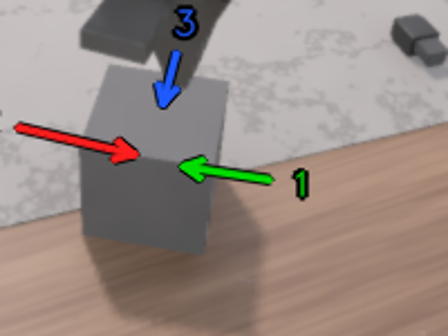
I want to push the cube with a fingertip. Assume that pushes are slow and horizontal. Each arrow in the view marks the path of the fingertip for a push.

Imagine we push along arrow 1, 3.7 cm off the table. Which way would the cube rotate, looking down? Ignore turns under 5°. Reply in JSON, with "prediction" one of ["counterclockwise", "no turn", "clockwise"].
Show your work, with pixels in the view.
The push goes from (269, 179) to (183, 166).
In the view, it goes mostly left.
The center of mass is at (155, 158). Projected to the push's height, it's at (156, 141).
The push's line passes below the center of mass.
Pushing left, below the center of mass, turns it clockwise.
Answer: {"prediction": "clockwise"}
